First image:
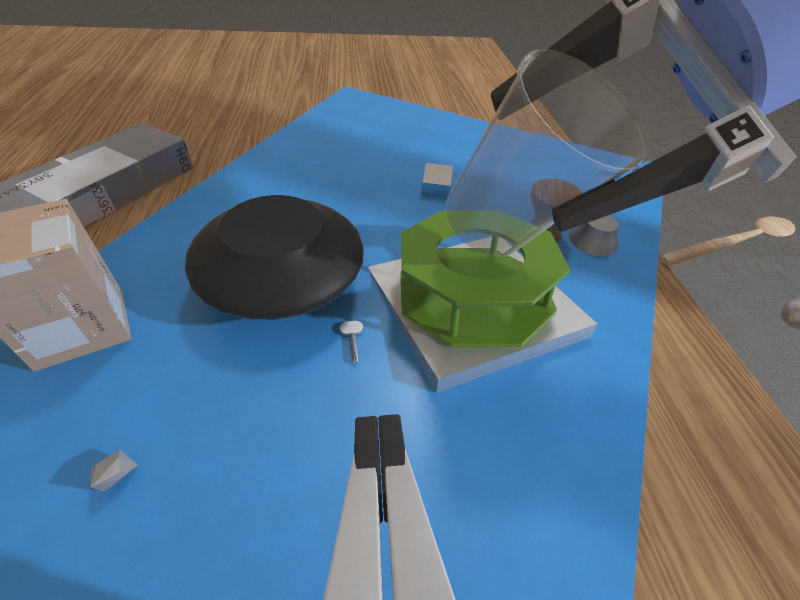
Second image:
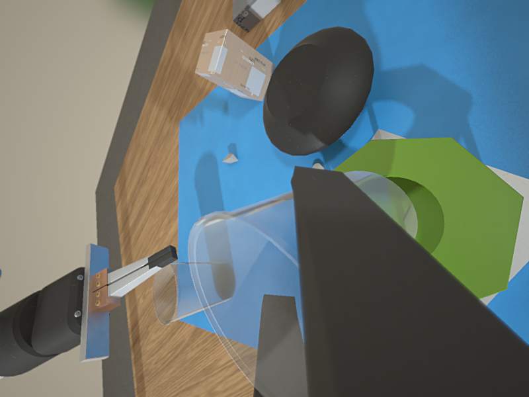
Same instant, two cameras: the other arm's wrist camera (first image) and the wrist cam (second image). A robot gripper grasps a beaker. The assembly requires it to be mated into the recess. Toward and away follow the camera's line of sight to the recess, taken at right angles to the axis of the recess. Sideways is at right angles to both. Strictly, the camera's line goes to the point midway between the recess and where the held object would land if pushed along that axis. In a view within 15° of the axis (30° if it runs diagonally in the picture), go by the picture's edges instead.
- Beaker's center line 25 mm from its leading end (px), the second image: (340, 236)
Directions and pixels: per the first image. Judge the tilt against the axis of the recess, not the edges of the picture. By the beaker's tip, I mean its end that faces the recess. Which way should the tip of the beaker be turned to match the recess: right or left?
Right
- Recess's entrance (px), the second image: (385, 220)
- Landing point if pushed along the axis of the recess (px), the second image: (375, 223)
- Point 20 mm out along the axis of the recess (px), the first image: (483, 225)
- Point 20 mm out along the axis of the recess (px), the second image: (376, 215)
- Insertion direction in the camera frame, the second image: [0.66, 0.20, 0.72]
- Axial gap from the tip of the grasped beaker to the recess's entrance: 28.3 mm
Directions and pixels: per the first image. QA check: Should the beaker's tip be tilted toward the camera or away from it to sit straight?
The tip should be tilted 16° toward the camera.
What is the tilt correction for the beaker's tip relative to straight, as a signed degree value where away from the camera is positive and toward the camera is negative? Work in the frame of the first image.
-16°
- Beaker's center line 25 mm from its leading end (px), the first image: (508, 193)
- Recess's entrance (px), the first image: (479, 251)
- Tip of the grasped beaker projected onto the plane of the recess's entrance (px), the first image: (479, 257)
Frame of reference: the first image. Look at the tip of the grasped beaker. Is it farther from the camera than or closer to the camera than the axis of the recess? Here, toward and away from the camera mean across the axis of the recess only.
Closer
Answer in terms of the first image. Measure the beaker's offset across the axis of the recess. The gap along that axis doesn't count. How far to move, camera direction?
6.2 mm away from the camera.
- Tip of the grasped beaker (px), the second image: (360, 217)
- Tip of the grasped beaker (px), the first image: (485, 219)
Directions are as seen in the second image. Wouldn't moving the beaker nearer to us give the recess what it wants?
Yes
